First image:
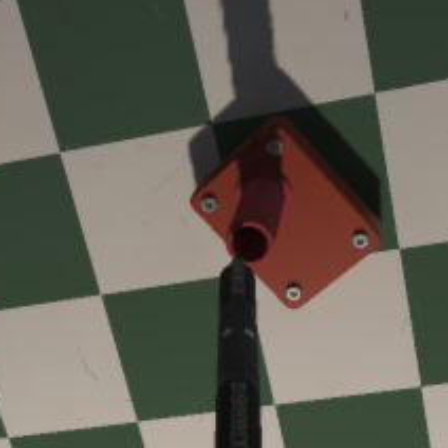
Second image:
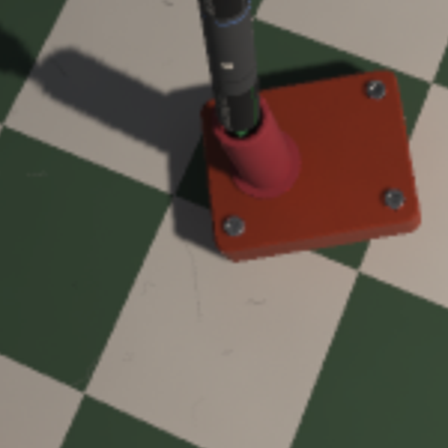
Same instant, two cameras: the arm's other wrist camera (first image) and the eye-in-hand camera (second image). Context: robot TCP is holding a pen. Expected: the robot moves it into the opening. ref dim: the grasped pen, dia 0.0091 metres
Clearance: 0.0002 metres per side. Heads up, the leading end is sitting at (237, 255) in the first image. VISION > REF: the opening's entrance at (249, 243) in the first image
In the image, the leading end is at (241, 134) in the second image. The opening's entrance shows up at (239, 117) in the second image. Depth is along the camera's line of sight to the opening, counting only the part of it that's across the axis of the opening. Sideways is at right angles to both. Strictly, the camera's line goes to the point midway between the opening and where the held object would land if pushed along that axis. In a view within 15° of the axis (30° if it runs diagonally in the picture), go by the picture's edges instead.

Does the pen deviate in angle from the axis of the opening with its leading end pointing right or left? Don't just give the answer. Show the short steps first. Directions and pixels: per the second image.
Leading end at (241, 134)
50 mm back along its center line: (229, 42)
If it were straight, that would be at (198, 61)
The difference has a component of 36.0 px right
At about 5.45 px/mm, that's 36.0 / 5.45 = 6.6 mm
Its tail end leans asin(6.6 / 50) = 8° that way, so its leading end points left
=> left
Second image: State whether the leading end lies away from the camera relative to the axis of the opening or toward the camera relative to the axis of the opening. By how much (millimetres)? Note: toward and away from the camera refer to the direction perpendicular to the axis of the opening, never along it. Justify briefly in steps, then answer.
The second image: leading end at (241, 134), opening at (239, 117)
The first image: leading end at (237, 255), opening at (249, 243)
Let g be the gap along the axis, d the offset away from the second image's camera, and s the offset to the right in the second image
s ≈ -1.5 mm
In the second image it looks -3.5 mm out along the axis: 0.32 g + 0.95 d + 0.01 s = -3.5
In the first image it looks 4.0 mm out along the axis: 0.37 g - 0.92 d + 0.15 s = 4.0
Solving: g = 1.3 mm, d = -4.1 mm
=> toward, 4.1 mm
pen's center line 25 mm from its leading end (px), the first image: (237, 297)
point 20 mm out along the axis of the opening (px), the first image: (240, 272)
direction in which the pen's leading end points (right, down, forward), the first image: [0.02, -0.47, 0.88]
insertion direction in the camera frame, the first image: [0.14, -0.42, 0.89]
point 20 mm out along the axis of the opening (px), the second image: (224, 89)
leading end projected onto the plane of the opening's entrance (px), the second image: (242, 136)
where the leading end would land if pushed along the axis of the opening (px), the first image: (237, 253)
